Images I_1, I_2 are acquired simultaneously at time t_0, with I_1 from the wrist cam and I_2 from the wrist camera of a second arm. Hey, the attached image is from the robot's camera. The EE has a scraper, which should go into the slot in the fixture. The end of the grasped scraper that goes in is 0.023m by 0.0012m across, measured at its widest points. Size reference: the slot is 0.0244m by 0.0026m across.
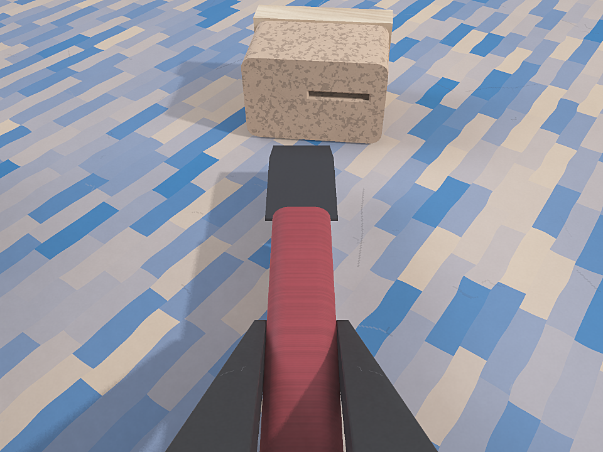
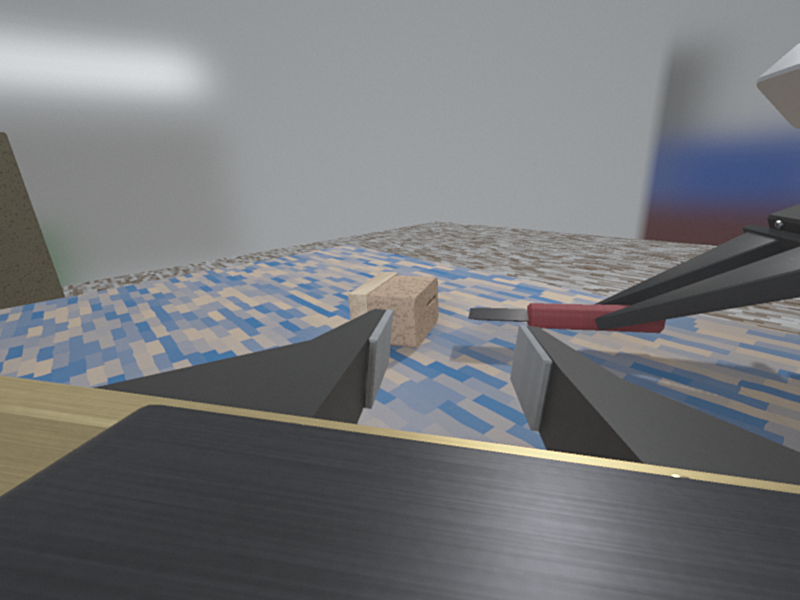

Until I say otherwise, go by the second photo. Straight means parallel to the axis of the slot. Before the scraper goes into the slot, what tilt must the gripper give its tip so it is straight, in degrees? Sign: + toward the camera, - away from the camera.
-6°
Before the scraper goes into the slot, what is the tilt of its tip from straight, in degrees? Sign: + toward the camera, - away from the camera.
+6°
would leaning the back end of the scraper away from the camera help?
no
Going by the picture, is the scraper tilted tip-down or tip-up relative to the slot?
tip-down
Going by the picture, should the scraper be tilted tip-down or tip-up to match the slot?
tip-up
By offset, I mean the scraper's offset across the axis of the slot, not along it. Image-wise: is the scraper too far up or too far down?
Too far down
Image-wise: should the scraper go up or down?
Up
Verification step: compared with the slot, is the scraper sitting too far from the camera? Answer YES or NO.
NO
